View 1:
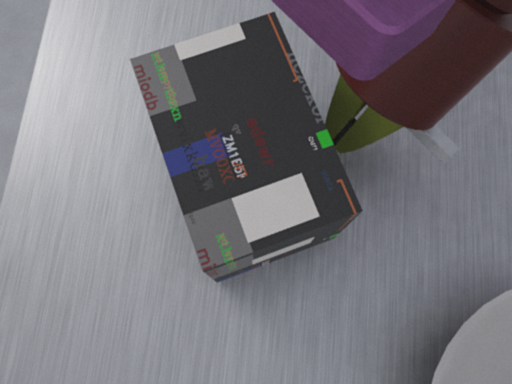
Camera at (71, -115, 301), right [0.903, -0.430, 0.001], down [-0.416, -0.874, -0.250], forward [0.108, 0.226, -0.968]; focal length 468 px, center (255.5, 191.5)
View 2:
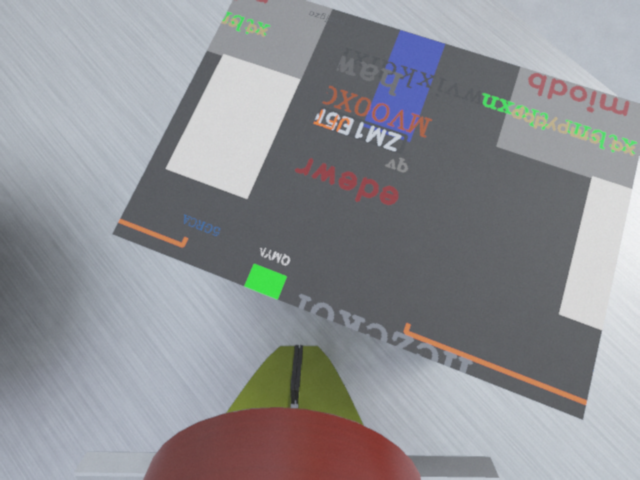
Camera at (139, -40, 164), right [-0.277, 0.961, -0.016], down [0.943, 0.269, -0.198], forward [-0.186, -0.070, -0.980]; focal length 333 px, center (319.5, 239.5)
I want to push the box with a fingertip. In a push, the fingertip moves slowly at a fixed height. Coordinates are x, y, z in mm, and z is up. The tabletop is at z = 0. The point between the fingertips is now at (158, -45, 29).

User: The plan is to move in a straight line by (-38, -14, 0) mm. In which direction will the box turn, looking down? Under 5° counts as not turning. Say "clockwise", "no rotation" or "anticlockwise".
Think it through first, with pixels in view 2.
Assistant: The push goes from (299, 351) to (294, 250).
In view 2, it goes mostly up.
The center of mass is at (367, 214). Projected to the push's height, it's at (363, 223).
The push's line passes left of the center of mass.
Pushing up, left of the center of mass, turns it clockwise.
Answer: clockwise

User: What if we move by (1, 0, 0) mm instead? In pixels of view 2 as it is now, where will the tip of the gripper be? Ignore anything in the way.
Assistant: (299, 353)
